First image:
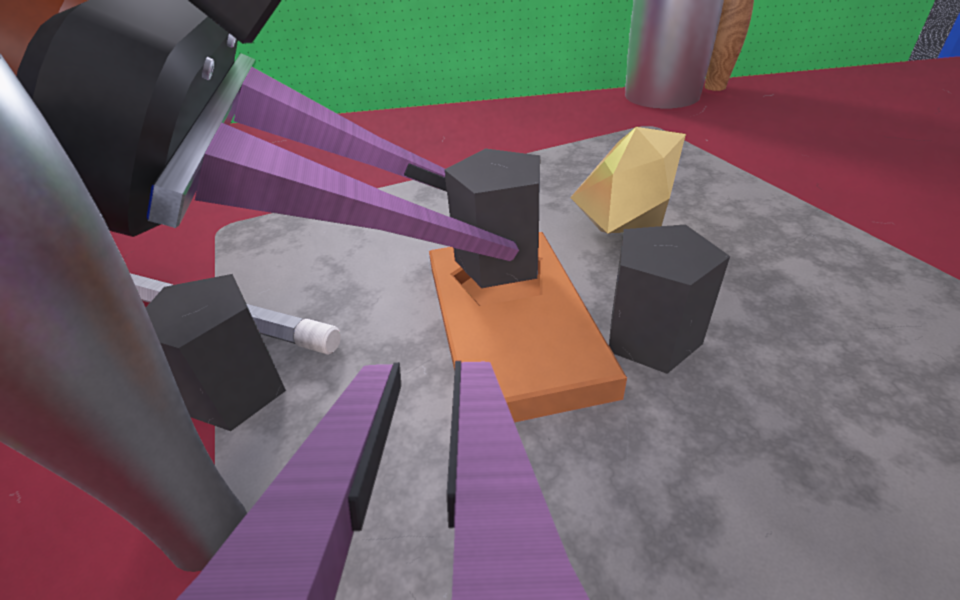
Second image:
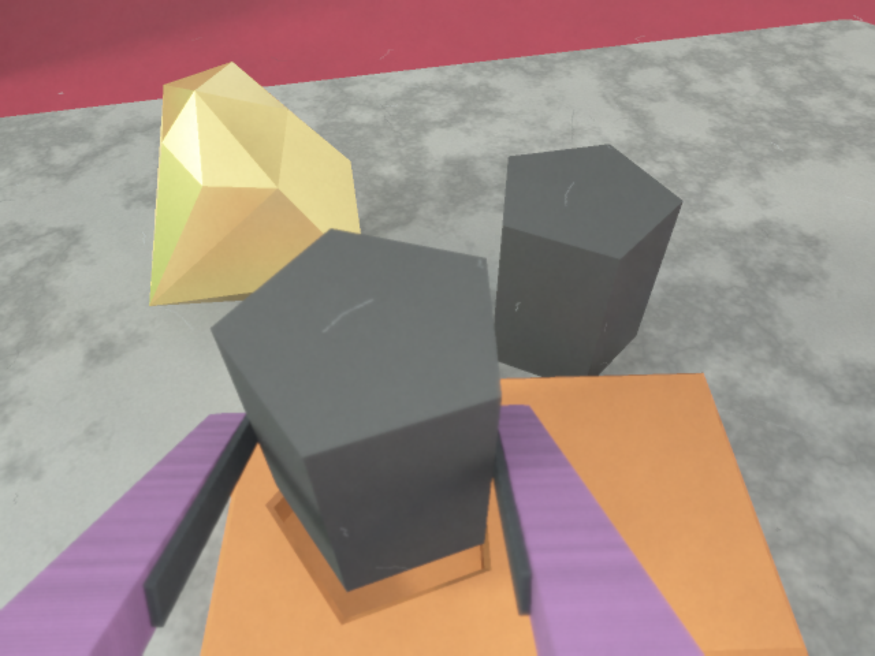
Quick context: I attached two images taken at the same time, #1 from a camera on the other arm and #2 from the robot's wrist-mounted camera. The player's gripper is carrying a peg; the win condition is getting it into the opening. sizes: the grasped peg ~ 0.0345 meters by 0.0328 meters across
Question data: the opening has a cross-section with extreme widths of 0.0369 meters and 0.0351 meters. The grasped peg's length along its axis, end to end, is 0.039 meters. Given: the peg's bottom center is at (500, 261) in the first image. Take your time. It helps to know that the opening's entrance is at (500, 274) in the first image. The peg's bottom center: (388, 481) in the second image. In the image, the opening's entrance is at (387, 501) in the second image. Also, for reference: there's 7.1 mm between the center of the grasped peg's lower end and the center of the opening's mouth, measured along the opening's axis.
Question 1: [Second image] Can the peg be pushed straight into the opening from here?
Yes. It's lined up and straight, so slide it straight in.
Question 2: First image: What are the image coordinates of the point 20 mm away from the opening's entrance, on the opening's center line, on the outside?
(498, 232)
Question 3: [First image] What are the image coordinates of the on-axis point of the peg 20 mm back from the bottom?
(498, 216)
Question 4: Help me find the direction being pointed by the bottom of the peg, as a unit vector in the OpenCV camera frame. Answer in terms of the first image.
[0.06, 0.77, 0.64]
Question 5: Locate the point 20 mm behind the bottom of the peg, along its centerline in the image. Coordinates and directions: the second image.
(379, 413)
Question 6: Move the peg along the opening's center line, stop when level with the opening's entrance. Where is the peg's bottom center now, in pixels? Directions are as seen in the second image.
(391, 501)
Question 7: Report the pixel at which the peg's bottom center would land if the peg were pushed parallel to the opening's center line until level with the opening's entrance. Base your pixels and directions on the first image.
(501, 275)
